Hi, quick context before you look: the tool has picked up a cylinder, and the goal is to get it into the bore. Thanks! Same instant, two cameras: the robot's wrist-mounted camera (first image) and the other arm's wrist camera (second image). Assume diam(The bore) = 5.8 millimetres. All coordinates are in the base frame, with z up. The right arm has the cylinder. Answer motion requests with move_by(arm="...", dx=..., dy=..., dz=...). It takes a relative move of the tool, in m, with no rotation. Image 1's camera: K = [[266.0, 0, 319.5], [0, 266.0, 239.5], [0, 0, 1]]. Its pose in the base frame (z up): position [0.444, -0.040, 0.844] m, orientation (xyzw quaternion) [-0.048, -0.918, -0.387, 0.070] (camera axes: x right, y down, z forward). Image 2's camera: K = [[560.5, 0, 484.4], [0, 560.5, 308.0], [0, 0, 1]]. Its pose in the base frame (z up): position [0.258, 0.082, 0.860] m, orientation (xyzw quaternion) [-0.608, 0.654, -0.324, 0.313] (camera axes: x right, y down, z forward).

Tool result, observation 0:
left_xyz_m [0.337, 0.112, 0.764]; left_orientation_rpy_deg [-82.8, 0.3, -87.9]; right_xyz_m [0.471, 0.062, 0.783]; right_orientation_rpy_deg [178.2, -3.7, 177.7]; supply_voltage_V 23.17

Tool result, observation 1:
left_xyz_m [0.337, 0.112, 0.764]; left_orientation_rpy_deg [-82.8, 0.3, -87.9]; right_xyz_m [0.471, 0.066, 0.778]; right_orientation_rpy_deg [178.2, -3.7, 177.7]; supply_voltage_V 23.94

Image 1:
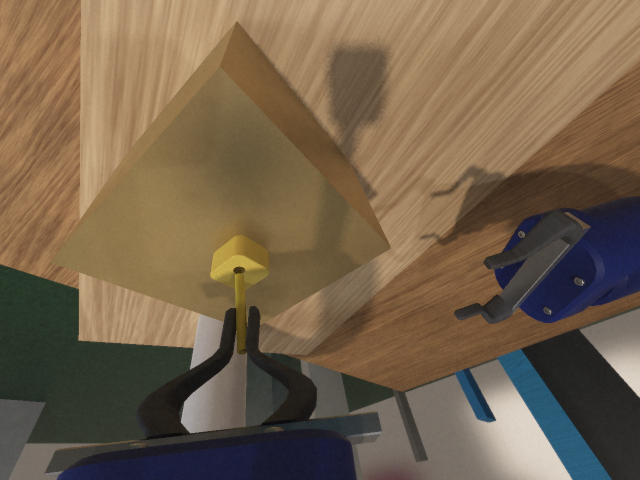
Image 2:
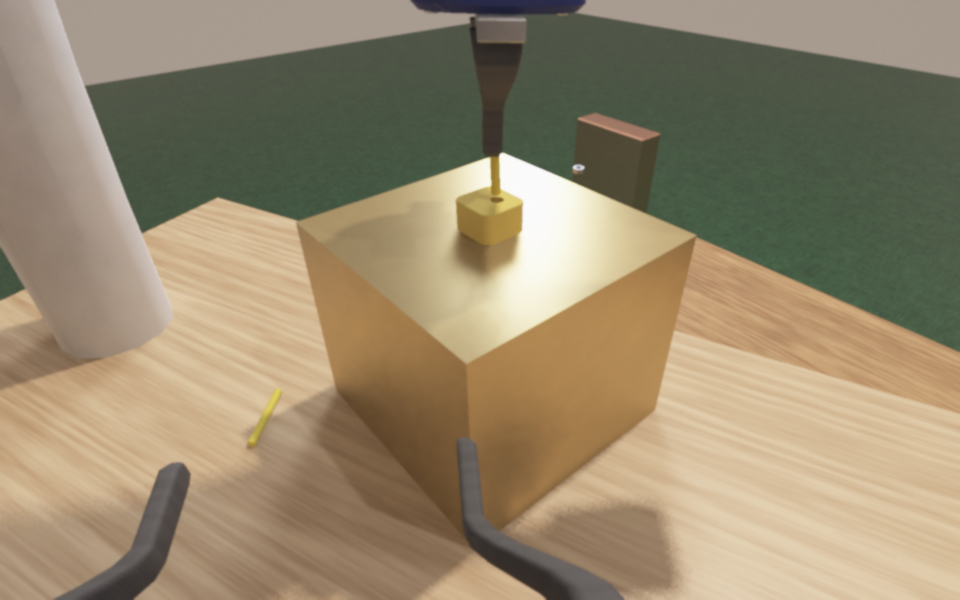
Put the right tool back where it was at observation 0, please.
move_by(arm="right", dx=0.000, dy=-0.004, dz=0.005)
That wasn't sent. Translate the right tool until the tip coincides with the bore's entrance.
move_by(arm="right", dx=0.000, dy=0.000, dz=-0.003)
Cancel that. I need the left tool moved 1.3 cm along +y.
move_by(arm="left", dx=0.000, dy=0.013, dz=0.000)
